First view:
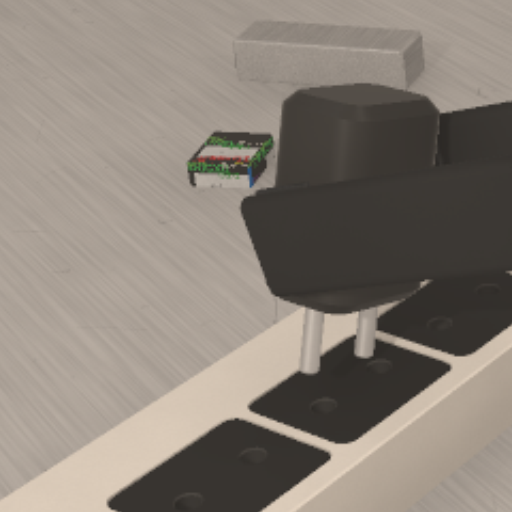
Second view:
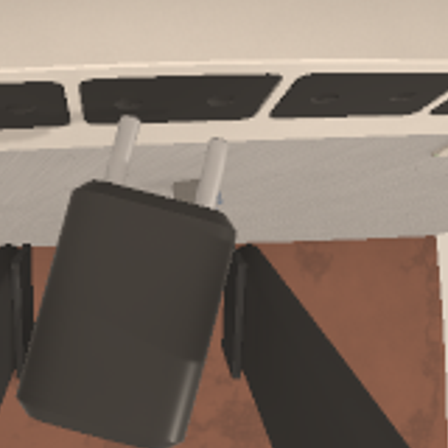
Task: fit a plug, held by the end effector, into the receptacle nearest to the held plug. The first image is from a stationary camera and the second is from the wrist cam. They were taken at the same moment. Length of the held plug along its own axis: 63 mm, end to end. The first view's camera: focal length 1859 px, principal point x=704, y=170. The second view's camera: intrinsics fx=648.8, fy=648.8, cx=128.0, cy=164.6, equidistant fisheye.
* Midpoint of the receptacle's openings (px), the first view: x=351, y=385
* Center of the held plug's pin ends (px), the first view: x=336, y=363
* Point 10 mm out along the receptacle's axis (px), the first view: x=346, y=348
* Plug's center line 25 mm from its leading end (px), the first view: x=347, y=258
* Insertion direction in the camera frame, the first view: [0.02, 0.90, 0.44]
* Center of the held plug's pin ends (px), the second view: x=175, y=129
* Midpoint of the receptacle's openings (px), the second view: x=176, y=102
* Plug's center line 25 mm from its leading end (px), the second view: x=145, y=245
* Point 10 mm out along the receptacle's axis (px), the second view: x=179, y=149
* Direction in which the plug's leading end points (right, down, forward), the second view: [0.25, -0.94, 0.21]
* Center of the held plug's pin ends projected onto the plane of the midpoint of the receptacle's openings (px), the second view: x=174, y=107
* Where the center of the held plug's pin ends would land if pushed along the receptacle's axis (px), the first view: x=338, y=381
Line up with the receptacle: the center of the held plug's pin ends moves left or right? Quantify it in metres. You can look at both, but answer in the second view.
0.0005 m right
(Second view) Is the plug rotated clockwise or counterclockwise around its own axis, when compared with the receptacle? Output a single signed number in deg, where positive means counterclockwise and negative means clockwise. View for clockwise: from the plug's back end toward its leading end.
1.4
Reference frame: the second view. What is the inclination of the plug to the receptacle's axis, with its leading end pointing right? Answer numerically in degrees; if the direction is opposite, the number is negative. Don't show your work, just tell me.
17.4
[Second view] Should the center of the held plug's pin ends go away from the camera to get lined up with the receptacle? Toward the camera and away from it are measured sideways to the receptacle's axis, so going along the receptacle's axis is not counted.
No
